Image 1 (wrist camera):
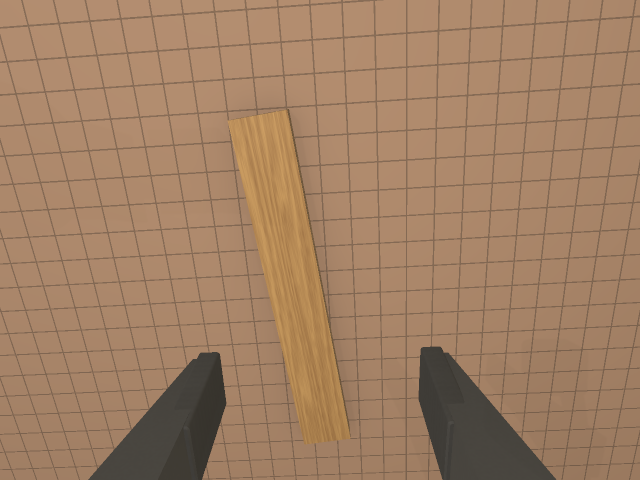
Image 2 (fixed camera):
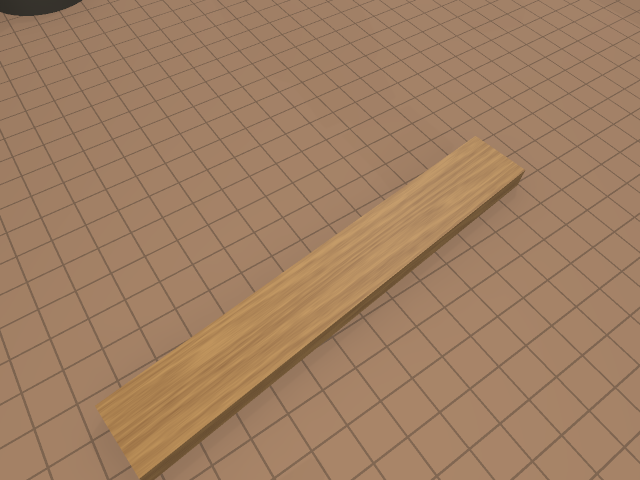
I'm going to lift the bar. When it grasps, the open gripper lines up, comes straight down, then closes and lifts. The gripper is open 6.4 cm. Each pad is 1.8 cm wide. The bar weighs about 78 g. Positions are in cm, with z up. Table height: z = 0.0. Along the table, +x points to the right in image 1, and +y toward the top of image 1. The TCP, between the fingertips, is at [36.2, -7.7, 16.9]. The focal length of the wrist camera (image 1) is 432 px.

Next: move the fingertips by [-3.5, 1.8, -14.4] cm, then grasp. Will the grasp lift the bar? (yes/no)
no

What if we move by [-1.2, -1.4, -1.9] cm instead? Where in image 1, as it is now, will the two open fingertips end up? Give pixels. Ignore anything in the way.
[205, 378] and [374, 374]

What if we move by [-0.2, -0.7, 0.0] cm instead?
[219, 395] and [411, 390]

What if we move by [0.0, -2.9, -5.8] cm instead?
[255, 354] and [389, 351]

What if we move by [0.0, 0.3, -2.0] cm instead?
[235, 337] and [408, 332]
